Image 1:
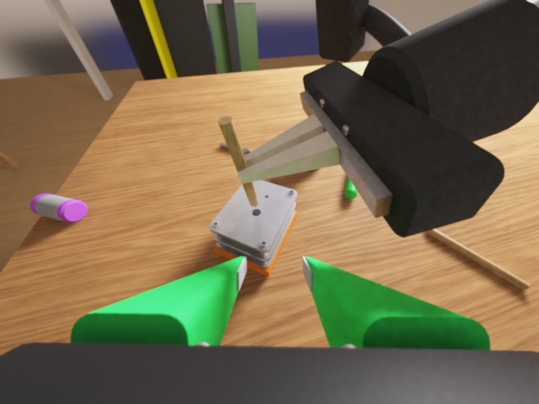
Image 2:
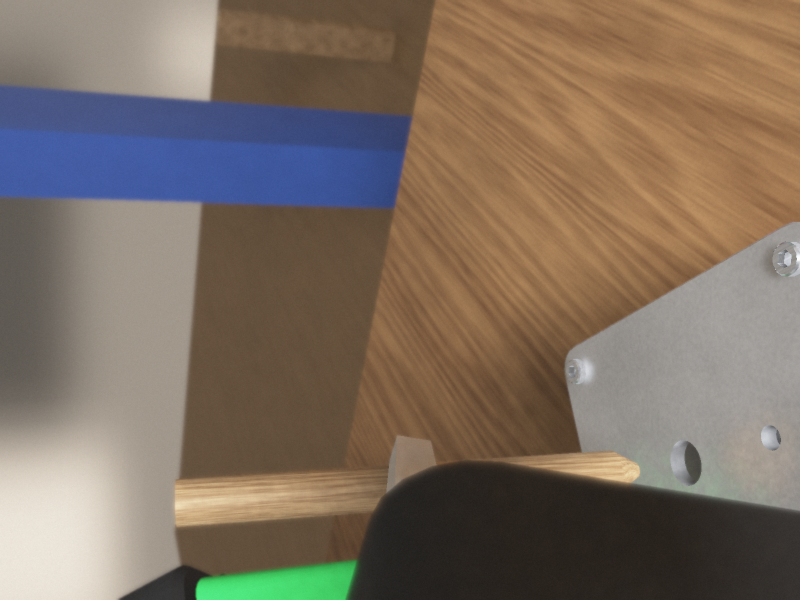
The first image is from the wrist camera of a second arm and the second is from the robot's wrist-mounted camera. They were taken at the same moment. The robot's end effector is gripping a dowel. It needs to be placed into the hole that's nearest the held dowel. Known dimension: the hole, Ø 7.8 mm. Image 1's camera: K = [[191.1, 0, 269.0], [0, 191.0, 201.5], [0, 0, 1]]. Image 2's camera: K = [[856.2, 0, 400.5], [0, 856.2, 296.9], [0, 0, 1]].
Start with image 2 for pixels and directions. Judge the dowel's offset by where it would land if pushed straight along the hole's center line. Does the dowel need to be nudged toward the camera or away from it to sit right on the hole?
Toward it

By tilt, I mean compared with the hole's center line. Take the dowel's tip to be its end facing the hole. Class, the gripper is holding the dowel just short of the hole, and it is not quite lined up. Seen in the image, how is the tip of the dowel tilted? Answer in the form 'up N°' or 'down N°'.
down 2°

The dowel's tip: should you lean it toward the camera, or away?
away

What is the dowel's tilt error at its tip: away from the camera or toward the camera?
The tip is off by 10° toward the camera.

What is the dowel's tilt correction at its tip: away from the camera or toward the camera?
The tip needs 10° away from the camera.
